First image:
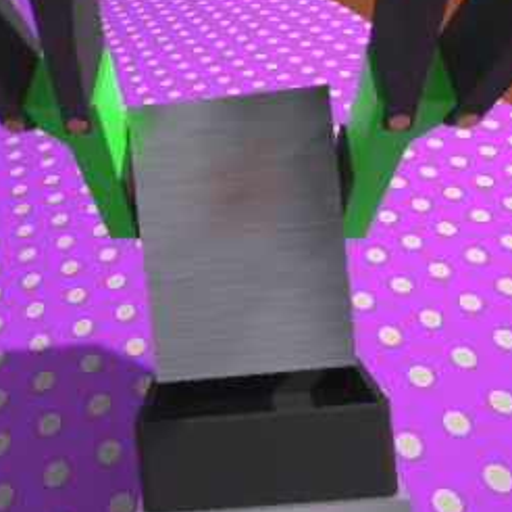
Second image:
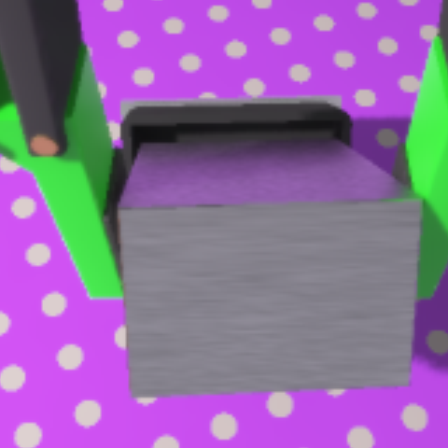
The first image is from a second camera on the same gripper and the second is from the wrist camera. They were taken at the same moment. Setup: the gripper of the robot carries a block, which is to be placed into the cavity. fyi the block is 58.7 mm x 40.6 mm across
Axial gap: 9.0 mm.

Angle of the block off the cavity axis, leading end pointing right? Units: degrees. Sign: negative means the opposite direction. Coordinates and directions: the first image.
-0.1
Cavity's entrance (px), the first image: (256, 380)
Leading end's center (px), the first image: (253, 353)
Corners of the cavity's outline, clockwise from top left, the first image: (166, 364), (342, 348), (379, 402), (143, 422)
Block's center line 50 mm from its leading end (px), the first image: (237, 201)
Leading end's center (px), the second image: (240, 205)
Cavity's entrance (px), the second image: (238, 198)
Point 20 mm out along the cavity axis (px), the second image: (243, 213)
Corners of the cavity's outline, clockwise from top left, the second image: (130, 125), (342, 119), (337, 265), (138, 272)
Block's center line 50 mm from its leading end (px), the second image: (256, 254)
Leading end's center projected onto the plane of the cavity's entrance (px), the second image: (238, 199)
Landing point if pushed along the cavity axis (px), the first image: (256, 380)
